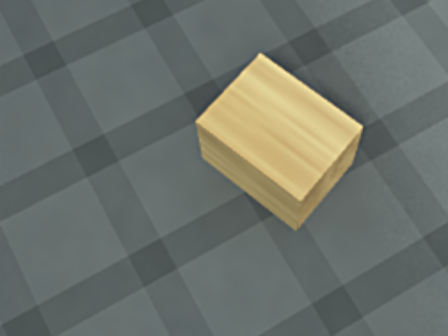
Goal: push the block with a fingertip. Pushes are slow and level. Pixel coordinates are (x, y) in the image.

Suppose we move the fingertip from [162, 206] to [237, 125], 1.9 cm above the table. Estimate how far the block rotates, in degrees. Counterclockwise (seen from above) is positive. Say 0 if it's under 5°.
-26
